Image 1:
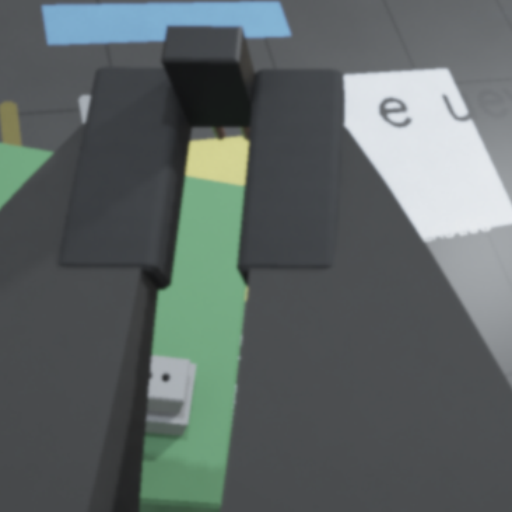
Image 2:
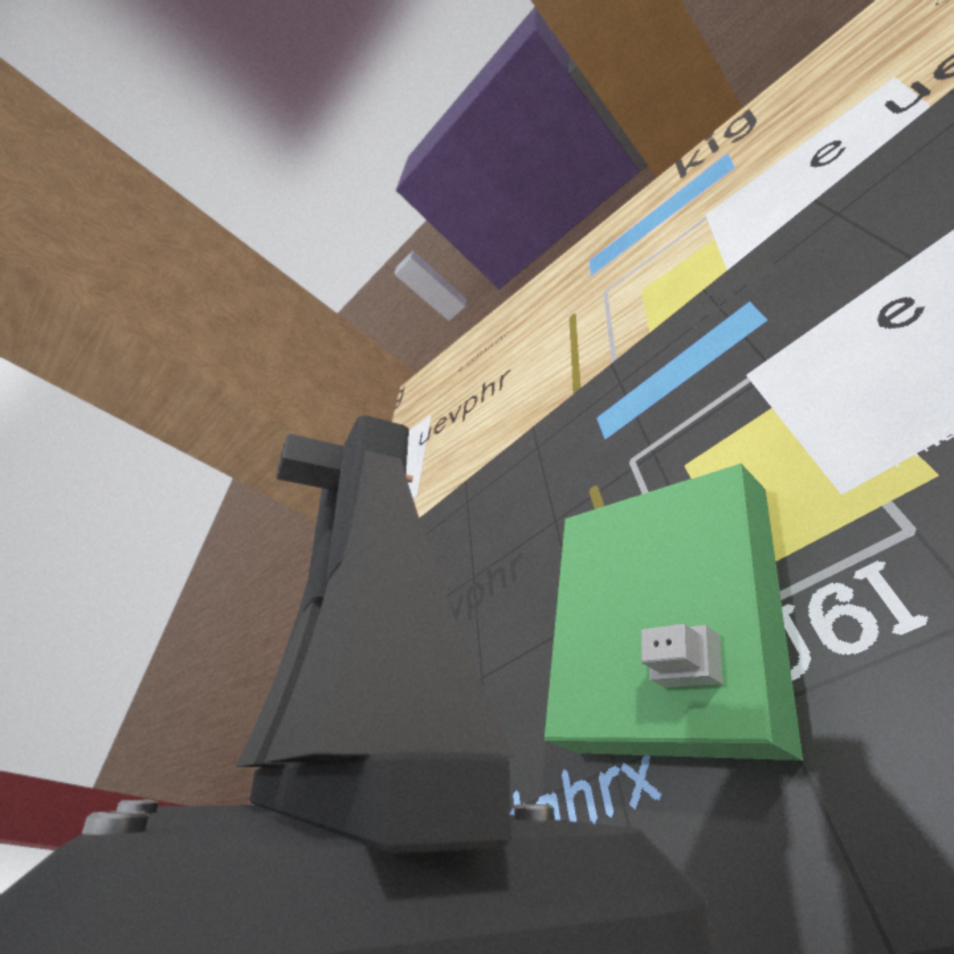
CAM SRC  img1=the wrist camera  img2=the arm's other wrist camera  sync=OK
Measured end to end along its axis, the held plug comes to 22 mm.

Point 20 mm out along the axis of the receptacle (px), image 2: [615, 614]
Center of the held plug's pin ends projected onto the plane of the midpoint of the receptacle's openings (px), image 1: [157, 373]
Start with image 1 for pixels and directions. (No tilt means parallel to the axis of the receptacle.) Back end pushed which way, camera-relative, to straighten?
Away from the camera.
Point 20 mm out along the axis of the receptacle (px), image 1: [169, 337]
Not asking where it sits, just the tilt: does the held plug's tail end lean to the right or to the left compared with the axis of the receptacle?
Left
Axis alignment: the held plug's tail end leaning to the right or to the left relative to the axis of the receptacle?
Left
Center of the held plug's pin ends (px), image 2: [408, 483]
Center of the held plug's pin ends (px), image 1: [234, 135]
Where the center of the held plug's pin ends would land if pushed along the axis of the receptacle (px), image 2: [661, 640]
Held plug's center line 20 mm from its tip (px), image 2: [293, 459]
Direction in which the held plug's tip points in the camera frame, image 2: [0.90, 0.20, 0.38]
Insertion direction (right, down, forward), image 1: [-0.33, 0.60, 0.73]
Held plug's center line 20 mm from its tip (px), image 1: [205, 52]
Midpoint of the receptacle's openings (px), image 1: [156, 376]
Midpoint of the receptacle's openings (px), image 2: [661, 642]
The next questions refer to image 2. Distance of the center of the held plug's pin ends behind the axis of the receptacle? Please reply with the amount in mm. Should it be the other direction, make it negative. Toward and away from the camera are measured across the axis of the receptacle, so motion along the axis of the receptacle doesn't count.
0
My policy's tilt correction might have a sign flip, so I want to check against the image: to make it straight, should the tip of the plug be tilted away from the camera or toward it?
The tip should be tilted away from the camera.
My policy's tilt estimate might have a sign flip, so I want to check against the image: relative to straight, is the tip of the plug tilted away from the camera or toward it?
The tip is tilted toward the camera.
